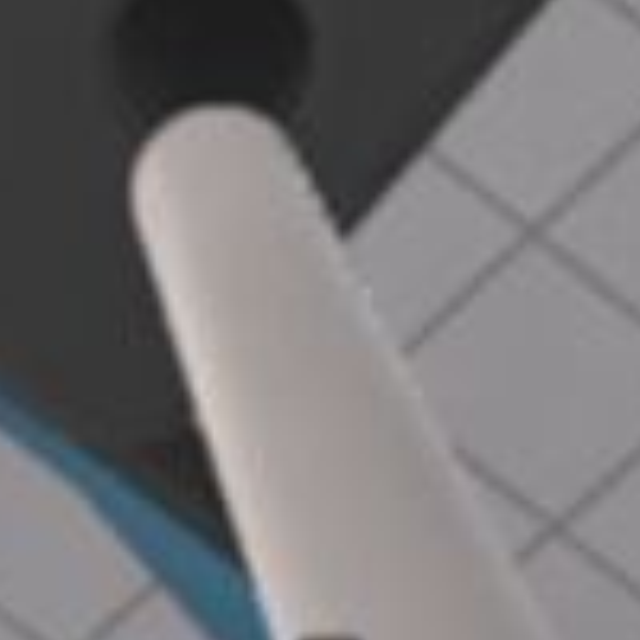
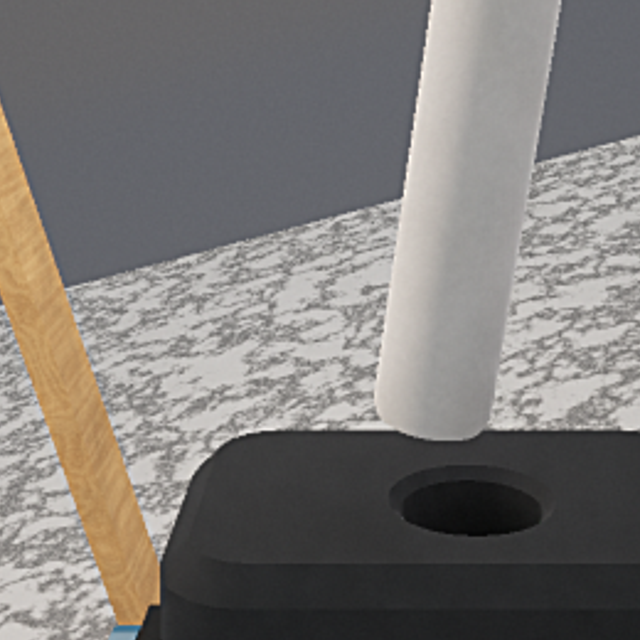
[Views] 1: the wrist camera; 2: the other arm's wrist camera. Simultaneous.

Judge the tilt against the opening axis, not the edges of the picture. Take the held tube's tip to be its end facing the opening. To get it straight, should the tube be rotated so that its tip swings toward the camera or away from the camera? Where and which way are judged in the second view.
Toward the camera
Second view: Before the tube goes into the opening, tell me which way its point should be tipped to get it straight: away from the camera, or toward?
Toward
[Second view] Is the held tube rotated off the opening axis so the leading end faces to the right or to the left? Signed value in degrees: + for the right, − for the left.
-8
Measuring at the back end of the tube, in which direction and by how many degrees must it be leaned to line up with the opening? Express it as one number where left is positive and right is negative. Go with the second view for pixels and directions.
+8°
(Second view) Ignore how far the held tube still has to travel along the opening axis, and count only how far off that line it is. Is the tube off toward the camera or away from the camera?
toward the camera
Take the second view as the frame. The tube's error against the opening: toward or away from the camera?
Toward
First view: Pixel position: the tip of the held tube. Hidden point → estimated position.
[215, 186]
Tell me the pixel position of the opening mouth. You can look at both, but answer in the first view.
[213, 59]
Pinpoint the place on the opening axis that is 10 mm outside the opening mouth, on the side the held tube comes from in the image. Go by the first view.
[212, 116]
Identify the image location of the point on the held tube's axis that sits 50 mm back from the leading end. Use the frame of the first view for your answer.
[356, 515]
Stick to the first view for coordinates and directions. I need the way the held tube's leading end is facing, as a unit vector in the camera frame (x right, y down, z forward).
[-0.16, -0.06, 0.99]
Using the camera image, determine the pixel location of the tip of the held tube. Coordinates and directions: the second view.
[430, 417]
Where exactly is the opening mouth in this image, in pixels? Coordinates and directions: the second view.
[471, 498]
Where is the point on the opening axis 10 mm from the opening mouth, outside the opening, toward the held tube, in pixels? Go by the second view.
[472, 380]
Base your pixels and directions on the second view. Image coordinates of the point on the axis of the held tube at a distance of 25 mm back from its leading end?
[480, 103]
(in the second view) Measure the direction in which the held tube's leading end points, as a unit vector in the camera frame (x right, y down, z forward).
[-0.14, 0.97, 0.22]
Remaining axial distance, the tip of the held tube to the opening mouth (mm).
8 mm
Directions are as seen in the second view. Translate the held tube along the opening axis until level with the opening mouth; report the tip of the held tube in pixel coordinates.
[429, 514]
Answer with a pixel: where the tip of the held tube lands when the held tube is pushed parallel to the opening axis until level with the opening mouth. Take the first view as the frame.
[217, 137]
